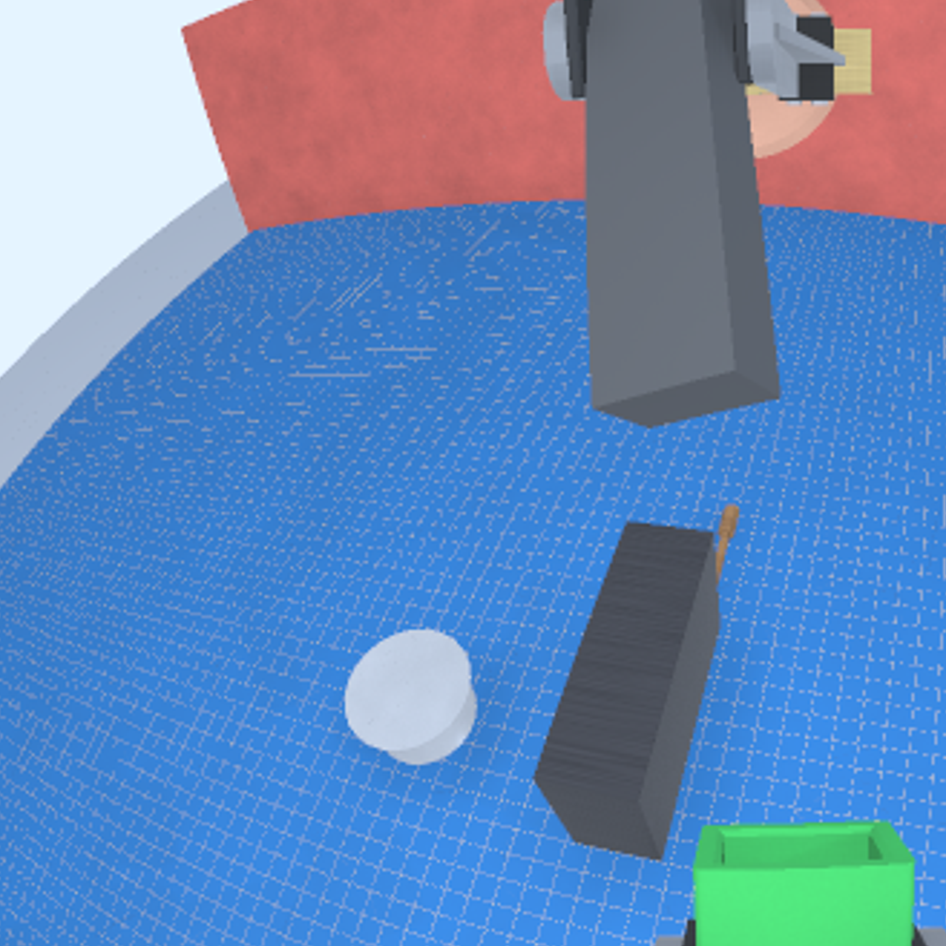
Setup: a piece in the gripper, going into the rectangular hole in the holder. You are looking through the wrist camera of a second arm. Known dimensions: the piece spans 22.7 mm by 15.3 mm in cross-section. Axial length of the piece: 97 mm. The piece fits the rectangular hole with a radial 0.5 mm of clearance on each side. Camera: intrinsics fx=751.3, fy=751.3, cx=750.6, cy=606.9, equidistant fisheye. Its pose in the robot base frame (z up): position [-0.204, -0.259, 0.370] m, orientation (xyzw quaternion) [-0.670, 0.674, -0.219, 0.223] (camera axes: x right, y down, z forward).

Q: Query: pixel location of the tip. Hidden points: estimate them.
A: [687, 402]
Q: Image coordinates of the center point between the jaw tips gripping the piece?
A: [654, 34]
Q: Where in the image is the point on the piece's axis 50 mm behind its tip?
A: [668, 126]
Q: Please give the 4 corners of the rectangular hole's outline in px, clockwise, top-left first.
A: [724, 830], [869, 826], [886, 856], [720, 861]
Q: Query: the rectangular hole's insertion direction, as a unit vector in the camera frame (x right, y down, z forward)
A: [0.02, 1.00, -0.02]
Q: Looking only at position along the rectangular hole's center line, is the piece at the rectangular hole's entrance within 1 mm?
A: No
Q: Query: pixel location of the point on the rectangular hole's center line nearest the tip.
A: [793, 414]
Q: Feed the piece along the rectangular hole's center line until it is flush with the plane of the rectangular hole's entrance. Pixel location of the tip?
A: [695, 860]
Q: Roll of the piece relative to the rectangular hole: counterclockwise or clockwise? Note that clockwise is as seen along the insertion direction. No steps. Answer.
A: Clockwise
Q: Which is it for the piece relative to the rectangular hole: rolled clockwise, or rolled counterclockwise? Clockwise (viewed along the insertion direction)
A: Clockwise
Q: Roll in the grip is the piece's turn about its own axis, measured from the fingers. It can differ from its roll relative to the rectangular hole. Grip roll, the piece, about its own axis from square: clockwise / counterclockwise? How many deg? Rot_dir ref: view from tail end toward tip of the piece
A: Clockwise, 20 deg
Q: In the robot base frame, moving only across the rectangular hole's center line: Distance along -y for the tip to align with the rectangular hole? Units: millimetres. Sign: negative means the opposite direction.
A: 15.5
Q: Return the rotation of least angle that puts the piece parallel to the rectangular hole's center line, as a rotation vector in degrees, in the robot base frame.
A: [2, 0, -3]
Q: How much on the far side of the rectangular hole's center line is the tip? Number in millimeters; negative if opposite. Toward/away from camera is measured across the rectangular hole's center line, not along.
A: -7.4
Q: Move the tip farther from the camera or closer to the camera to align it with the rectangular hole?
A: Farther
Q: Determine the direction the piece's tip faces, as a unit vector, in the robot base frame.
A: [-0.82, -0.08, -0.57]
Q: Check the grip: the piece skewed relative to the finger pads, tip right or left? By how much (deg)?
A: Right, 7 deg
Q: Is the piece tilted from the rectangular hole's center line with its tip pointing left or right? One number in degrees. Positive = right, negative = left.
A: 4
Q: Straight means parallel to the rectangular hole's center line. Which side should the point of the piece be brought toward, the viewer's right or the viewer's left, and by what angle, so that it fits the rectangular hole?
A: The viewer's left, 4°
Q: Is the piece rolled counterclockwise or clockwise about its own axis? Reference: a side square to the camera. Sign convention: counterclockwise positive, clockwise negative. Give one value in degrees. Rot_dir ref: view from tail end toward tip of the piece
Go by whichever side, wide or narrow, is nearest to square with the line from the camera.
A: -28
